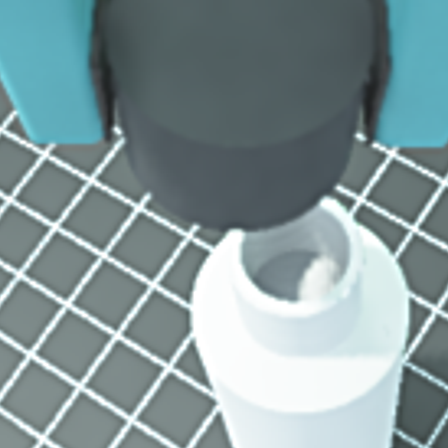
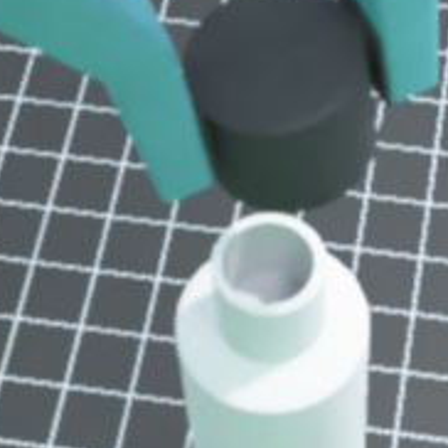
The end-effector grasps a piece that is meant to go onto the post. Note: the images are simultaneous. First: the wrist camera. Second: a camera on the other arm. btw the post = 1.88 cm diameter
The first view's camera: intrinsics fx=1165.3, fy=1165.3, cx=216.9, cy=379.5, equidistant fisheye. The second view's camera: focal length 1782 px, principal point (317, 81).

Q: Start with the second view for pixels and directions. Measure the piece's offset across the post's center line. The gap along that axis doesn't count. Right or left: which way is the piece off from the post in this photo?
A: It's off to the right.
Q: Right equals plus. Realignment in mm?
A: -4.5 mm
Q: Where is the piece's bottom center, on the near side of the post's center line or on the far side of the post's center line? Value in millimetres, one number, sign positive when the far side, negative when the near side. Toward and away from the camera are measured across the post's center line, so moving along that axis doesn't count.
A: 1.6
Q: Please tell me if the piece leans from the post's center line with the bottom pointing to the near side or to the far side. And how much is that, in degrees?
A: 0.6 degrees to the near side
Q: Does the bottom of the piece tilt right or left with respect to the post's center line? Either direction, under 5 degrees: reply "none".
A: Right
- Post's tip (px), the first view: (294, 250)
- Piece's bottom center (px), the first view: (238, 127)
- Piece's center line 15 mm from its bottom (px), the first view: (239, 57)
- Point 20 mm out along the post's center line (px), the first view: (287, 182)
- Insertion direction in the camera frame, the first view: [0.10, 0.31, 0.95]
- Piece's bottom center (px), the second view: (292, 140)
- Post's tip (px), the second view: (268, 262)
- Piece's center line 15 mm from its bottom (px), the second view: (278, 81)
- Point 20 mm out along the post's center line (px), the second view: (264, 198)
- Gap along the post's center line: 33.2 mm
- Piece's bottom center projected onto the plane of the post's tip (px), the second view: (295, 252)
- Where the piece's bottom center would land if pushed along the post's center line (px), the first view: (259, 250)
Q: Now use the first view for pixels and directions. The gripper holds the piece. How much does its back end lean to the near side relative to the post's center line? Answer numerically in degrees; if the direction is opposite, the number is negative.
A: 3.5
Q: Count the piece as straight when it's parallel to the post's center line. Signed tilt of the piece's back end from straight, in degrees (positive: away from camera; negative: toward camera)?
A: -3.5°
